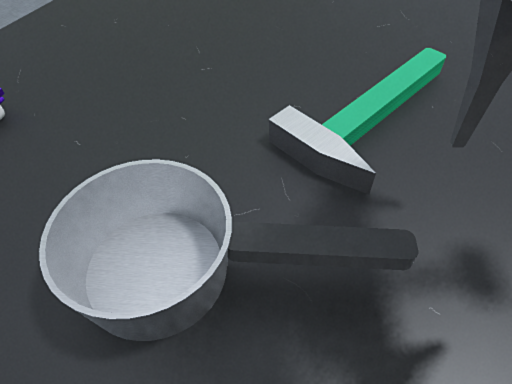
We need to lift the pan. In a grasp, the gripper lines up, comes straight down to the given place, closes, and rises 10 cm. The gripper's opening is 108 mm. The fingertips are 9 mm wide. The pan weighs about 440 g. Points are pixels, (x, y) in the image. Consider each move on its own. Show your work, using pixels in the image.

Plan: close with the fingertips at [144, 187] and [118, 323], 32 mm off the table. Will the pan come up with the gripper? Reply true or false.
Way in: a finger hits the pan at [132, 166].
Answer: false

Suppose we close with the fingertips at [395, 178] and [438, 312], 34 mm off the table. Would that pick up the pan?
Way in: clear.
Between the pads: nothing. They close 3 mm to the side of it.
Answer: No.
